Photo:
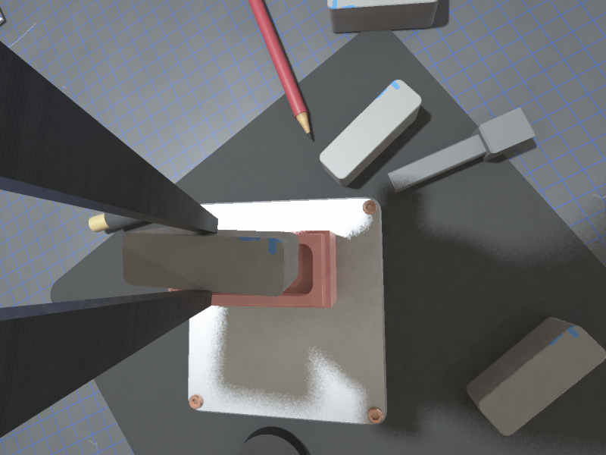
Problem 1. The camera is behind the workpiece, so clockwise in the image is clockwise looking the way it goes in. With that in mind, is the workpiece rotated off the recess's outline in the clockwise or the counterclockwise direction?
It's rotated off in the clockwise direction.
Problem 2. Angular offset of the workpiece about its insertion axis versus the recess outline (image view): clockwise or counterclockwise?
clockwise
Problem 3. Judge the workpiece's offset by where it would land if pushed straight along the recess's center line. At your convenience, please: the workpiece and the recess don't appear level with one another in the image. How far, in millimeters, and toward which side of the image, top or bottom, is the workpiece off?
Toward the top, 7 mm
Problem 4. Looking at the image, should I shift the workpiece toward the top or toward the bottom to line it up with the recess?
Shift it toward the bottom of the image.
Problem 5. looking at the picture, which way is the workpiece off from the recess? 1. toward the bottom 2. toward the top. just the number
2
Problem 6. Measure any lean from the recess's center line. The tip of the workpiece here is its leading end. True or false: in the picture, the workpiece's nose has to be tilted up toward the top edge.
False
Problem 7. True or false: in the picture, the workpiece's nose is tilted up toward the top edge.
True
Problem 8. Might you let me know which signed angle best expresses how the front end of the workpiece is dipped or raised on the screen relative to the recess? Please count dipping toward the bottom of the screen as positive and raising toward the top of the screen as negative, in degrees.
-9°
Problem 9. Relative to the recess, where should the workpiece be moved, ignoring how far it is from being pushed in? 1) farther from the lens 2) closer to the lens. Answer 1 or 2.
2
